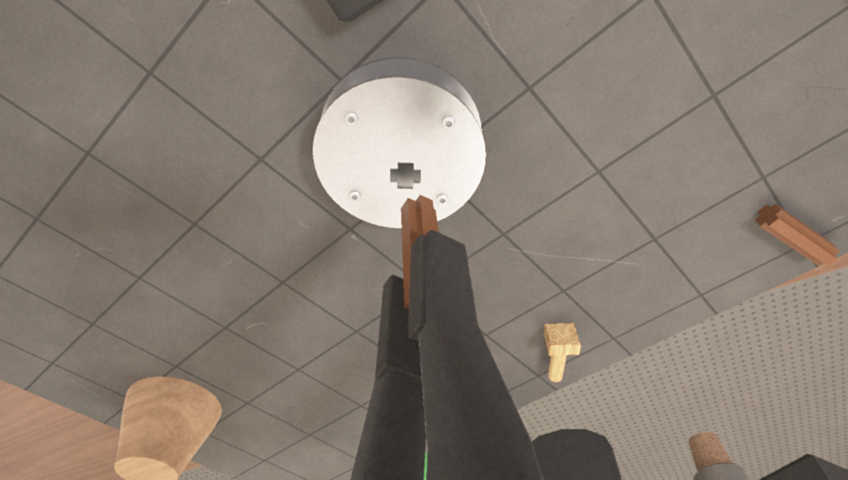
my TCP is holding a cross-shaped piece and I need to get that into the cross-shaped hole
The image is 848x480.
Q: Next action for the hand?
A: Tilt the cross-shaped piece's rear end 3.3° left, pivoting on its leading end. Roll it 27.3° counterclockwise, as seen from its rear end. Shift the cross-shaped piece 5 mm left and 8 mm farther from the camera. Then guide it straight in.
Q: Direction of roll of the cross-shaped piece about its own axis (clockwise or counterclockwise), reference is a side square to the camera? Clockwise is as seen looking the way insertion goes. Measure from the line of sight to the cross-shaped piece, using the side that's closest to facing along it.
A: clockwise
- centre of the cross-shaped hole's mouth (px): (405, 176)
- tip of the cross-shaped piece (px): (418, 208)
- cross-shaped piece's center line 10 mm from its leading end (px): (420, 229)
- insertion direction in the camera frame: [0.00, -0.63, 0.77]
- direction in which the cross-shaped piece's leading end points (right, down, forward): [-0.06, -0.63, 0.77]
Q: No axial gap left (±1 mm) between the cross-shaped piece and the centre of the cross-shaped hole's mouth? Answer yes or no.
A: no
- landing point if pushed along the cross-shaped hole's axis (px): (419, 157)
